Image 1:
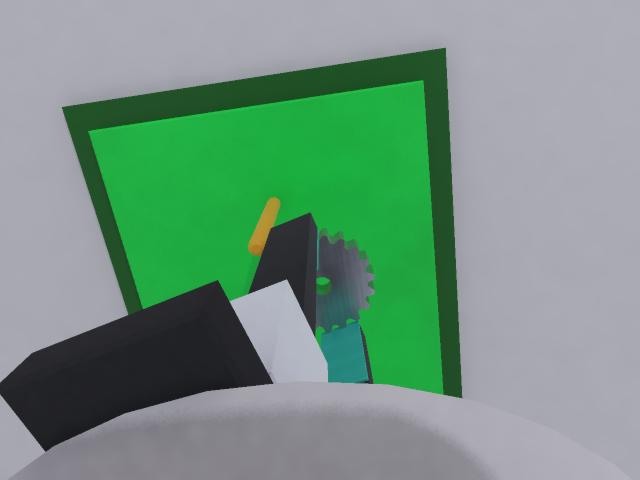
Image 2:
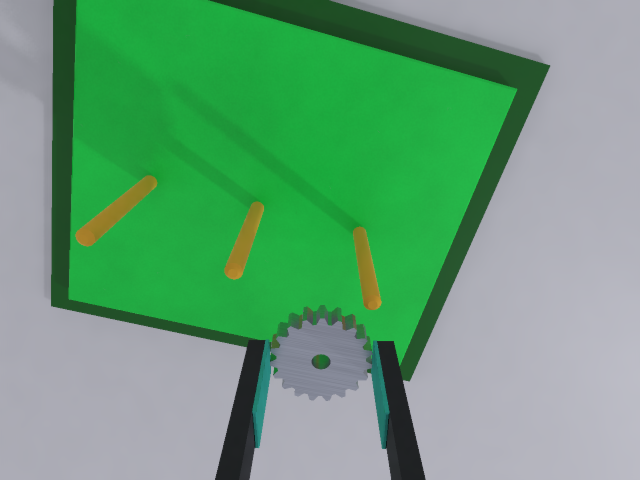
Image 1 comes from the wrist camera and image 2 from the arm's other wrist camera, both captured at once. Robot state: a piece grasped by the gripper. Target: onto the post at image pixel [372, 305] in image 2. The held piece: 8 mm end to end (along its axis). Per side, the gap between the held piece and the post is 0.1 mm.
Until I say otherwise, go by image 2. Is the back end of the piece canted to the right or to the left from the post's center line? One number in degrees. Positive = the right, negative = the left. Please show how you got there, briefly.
Leading end at x=321, y=346
10 mm back along its center line: x=321, y=365
If it were straight, that would be at x=321, y=365
The difference has a component of 0.0 px to the right
At about 2.98 px/mm, that's 0.0 / 2.98 = 0.0 mm
Its back end leans asin(0.0 / 10) = 0° that way
Answer: 0
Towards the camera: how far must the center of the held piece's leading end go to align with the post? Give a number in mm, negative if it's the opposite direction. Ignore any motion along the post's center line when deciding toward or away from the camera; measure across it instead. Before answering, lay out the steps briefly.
Image 2: leading end at x=321, y=346, post at x=372, y=305
Image 1: leading end at x=321, y=276, post at x=256, y=248
Let g be the gap along the axis, d the offset away from image 2's camera, and s the offset to the right in image 2
s ≈ -19.1 mm
In image 2 it looks 11.4 mm out along the axis: 0.55 g + 0.83 d + 0.09 s = 11.4
In image 1 it looks 0.9 mm out along the axis: 0.37 g - 0.71 d - 0.59 s = 0.9
Solving: g = 1.0 mm, d = 15.1 mm
Answer: 15.1
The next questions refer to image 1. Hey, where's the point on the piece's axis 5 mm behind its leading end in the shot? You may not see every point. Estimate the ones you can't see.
x=322, y=282
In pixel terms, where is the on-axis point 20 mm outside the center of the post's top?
x=247, y=272
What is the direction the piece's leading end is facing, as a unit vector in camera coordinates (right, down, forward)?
[0.00, -0.33, 0.94]
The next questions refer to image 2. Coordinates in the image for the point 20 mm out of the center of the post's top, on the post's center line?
x=379, y=341
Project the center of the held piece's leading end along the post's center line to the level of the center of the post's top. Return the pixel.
x=321, y=344
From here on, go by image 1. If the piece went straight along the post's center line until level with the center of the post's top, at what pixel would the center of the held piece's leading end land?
x=321, y=275
